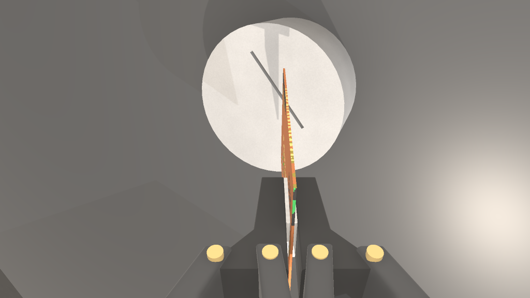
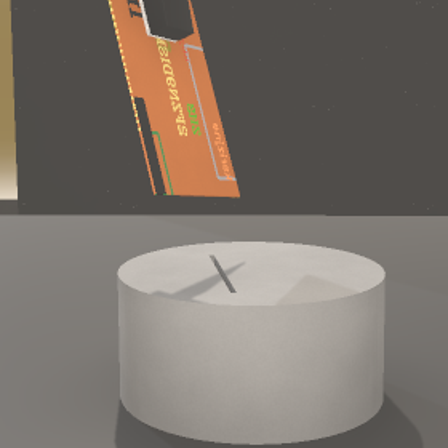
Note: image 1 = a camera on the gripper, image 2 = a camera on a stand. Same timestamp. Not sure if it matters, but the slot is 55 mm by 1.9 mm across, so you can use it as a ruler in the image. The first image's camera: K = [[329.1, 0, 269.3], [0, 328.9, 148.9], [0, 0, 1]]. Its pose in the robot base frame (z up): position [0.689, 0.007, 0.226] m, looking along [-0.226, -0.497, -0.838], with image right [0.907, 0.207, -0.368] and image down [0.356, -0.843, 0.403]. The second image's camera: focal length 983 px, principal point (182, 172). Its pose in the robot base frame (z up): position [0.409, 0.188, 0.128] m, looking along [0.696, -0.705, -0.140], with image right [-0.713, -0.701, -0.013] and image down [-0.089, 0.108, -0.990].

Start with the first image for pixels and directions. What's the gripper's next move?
Tilt the gripped card's back end 21.2° left and 9.8° up in the image, pivoting on its tip. Turn it 39.4° counterclockwise, as seen from its back end. Shift the gripped card 12.5 mm left and 6.4 mm up in the image. Then slide it straight in.

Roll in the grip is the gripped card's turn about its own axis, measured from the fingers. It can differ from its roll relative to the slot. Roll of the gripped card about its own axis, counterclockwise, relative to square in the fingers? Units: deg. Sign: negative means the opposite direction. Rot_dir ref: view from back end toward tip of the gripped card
0.0
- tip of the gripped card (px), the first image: (282, 116)
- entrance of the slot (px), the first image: (277, 90)
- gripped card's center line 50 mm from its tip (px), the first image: (286, 178)
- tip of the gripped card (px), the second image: (199, 196)
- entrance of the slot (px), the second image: (221, 272)
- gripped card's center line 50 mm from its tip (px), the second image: (168, 66)
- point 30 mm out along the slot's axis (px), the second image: (221, 188)
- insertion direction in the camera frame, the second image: [0.01, 0.99, 0.14]
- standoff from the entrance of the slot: 25.4 mm
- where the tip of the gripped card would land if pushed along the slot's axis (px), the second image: (200, 265)
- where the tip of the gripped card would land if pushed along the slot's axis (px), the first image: (296, 103)

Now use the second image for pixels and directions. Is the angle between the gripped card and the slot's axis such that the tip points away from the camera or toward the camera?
toward

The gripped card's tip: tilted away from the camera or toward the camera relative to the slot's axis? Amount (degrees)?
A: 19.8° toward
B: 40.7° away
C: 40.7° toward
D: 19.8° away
A

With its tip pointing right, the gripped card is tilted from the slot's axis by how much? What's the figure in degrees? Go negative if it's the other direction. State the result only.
13.2

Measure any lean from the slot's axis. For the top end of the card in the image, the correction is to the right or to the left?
right
